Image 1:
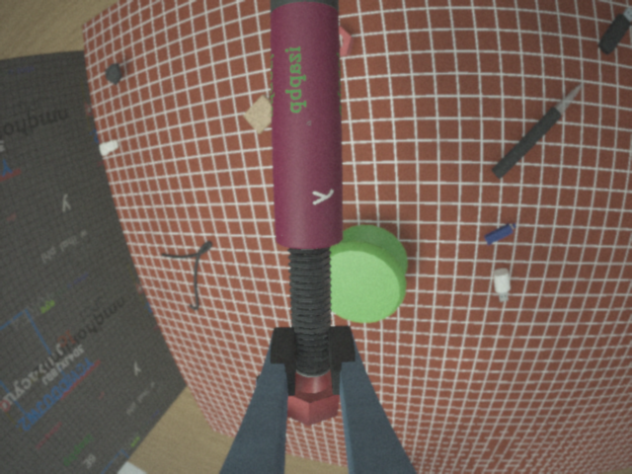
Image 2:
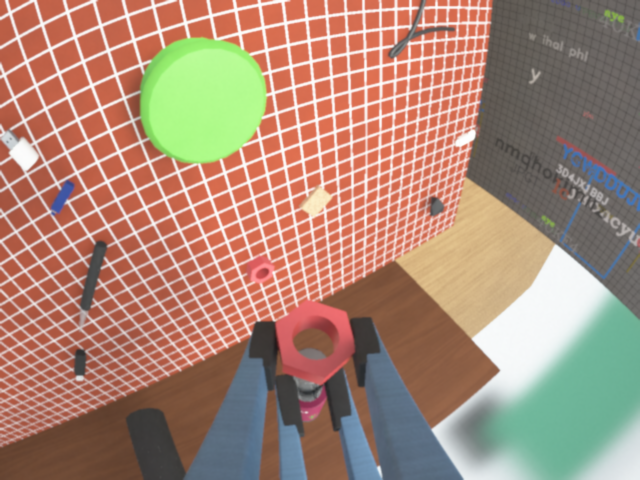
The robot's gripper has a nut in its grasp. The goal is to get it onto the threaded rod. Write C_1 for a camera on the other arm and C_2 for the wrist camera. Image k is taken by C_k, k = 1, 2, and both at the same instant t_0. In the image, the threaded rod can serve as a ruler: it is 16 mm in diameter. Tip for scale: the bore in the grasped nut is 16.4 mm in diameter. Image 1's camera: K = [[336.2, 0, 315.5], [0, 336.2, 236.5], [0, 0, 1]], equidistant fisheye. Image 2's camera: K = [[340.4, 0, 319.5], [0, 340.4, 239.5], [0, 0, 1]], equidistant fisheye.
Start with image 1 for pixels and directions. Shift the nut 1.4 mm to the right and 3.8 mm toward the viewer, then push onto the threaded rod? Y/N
No. Tilt the nut's tail end 3° to the right, pivoting on its leading end. Then make that move, and guide it straight on.
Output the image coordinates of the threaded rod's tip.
[312, 366]
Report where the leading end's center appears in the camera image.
[310, 381]
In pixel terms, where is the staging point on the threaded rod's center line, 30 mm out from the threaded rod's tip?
[314, 417]
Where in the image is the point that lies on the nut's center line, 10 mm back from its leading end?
[309, 398]
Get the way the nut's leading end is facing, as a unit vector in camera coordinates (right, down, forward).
[0.03, -0.97, -0.22]
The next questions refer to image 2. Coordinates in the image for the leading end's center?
[312, 348]
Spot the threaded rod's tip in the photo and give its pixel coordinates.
[309, 365]
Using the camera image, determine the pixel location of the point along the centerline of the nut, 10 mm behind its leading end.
[314, 340]
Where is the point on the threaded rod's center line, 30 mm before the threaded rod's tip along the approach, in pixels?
[312, 342]
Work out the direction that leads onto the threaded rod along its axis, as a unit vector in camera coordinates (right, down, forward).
[-0.05, 0.58, 0.82]
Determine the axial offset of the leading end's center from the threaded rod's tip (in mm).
10.9
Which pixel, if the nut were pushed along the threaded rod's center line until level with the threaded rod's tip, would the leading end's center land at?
[311, 355]
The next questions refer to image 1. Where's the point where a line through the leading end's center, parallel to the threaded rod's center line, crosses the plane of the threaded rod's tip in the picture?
[309, 361]
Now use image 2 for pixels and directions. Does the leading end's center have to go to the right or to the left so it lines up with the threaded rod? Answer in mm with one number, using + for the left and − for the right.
+0.3
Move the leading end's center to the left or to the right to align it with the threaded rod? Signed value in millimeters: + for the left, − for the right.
+0.3
